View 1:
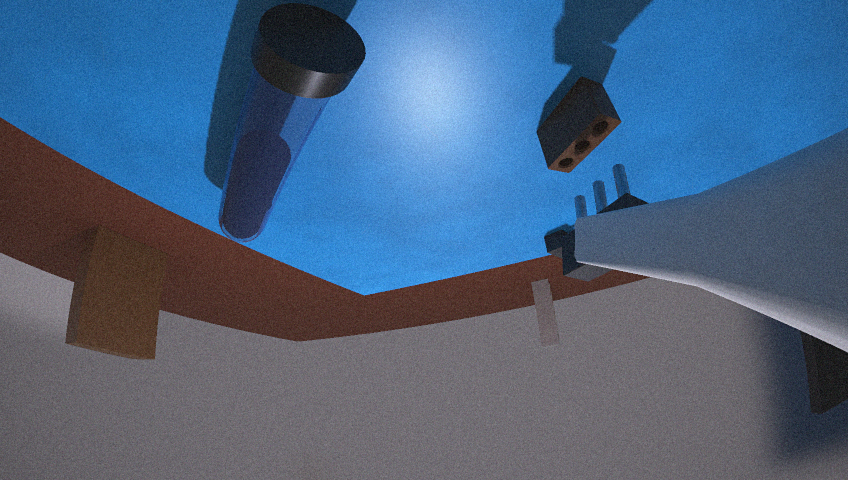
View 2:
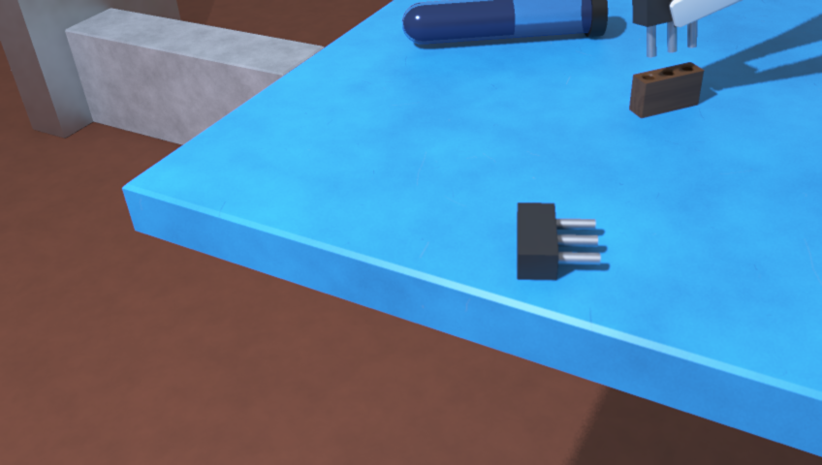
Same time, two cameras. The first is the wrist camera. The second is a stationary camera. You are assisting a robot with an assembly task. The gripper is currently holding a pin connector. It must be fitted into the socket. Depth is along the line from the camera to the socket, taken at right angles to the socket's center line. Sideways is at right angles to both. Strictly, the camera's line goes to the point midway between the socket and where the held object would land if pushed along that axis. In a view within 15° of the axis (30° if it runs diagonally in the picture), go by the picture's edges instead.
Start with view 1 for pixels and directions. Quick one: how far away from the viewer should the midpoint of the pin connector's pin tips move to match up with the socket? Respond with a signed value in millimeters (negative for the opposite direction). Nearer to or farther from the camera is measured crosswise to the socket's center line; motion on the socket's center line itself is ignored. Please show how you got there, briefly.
View 1: leading end at (598, 183), socket at (583, 146)
View 2: leading end at (672, 51), socket at (668, 72)
Let g be the gap along the axis, d the offset away from view 1's camera, and s the offset to the right in view 1
s ≈ 0.4 mm
In view 1 it looks 15.7 mm out along the axis: 0.84 g + 0.55 d = 15.7
In view 2 it looks 10.7 mm out along the axis: 0.91 g - 0.42 d - 0.01 s = 10.7
Solving: g = 14.6 mm, d = 6.2 mm
Final answer: -6.2
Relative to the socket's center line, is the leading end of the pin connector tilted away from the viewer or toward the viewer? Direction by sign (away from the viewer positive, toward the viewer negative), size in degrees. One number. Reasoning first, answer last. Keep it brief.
Leading end at (598, 183)
10 mm back along its center line: (601, 205)
If it were straight, that would be at (605, 206)
The difference has a component of 1.5 px toward the viewer
At about 1.06 px/mm, that's 1.5 / 1.06 = 1.4 mm
Its back end leans asin(1.4 / 10) = 8° that way, so its leading end points away from the viewer
Final answer: 8
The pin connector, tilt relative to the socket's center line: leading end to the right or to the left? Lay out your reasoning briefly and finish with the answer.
Leading end at (598, 183)
10 mm back along its center line: (601, 205)
If it were straight, that would be at (605, 206)
The difference has a component of 3.6 px to the left
At about 2.55 px/mm, that's 3.6 / 2.55 = 1.4 mm
Its back end leans asin(1.4 / 10) = 8° that way, so its leading end points to the right
Final answer: right
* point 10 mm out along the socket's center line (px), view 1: (591, 166)
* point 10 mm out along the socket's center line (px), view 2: (671, 54)
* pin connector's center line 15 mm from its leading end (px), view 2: (671, 22)
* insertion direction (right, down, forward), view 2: [0.05, 0.81, 0.59]
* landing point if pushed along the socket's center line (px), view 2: (668, 77)
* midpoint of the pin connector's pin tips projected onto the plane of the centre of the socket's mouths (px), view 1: (587, 153)
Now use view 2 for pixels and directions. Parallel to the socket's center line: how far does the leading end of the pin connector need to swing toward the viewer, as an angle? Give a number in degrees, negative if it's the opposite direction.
-8
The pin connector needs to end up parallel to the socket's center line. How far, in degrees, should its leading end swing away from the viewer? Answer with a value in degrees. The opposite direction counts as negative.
8
